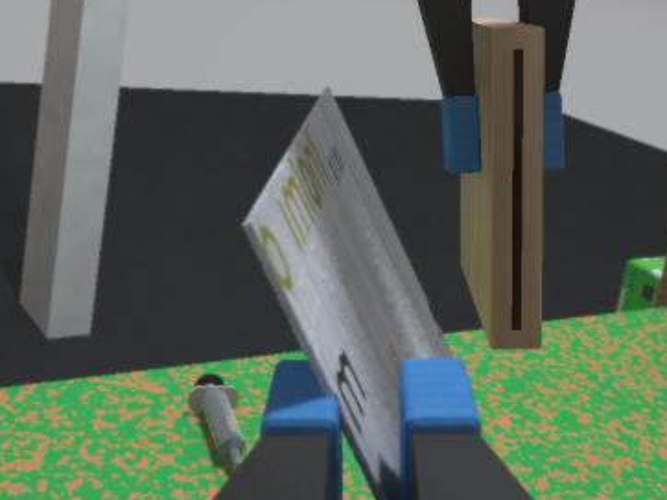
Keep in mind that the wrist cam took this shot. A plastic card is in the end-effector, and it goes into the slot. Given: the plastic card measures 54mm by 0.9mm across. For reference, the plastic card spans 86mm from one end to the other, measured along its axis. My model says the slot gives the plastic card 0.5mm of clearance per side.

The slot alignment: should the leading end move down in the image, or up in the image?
up
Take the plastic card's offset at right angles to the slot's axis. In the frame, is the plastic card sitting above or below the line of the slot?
Below
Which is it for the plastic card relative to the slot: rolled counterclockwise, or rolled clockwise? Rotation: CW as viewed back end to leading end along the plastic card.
counterclockwise
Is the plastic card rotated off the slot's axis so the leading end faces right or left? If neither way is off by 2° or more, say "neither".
right
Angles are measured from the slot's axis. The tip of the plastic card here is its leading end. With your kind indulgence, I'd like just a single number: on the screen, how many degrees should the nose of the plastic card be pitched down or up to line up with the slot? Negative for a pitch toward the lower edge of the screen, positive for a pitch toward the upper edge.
-3.1°
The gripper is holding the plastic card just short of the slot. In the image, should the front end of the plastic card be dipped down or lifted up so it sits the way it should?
down
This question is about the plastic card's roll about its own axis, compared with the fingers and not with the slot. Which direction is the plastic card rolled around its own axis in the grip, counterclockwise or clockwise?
counterclockwise
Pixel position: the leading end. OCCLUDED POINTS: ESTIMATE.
[391, 228]
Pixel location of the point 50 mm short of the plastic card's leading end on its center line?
[381, 335]
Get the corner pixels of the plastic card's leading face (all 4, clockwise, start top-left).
[327, 96], [332, 93], [452, 355], [448, 356]
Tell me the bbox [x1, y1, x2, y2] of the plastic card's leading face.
[327, 93, 452, 356]
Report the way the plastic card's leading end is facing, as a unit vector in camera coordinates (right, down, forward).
[0.05, -0.19, 0.98]
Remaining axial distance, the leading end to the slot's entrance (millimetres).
Hard to tell when looking along the axis: roughly 17 to 39 mm. A side view would settle it.
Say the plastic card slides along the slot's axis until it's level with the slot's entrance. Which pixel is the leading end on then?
[388, 204]
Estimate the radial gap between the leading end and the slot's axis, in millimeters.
25 mm
